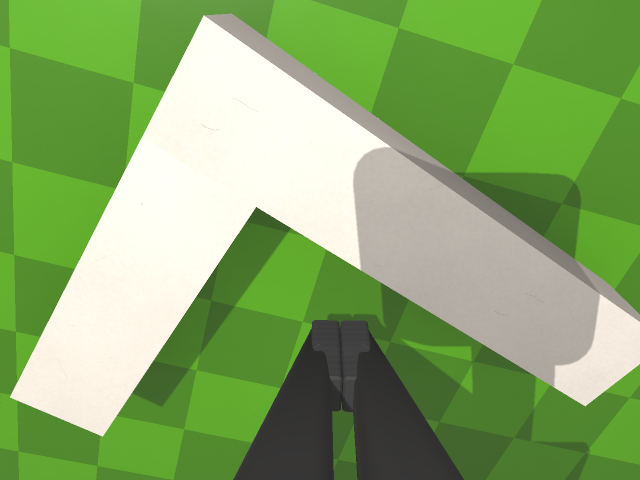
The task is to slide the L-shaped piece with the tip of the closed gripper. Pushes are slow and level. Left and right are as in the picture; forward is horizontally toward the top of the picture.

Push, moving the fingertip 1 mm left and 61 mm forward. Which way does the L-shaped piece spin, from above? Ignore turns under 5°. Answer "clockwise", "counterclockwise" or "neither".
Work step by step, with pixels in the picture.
The push goes from (339, 335) to (338, 83).
In the picture, it goes mostly up.
The center of mass is at (304, 248).
The push's line passes right of the center of mass.
Pushing up, right of the center of mass, turns it counterclockwise.
Answer: counterclockwise
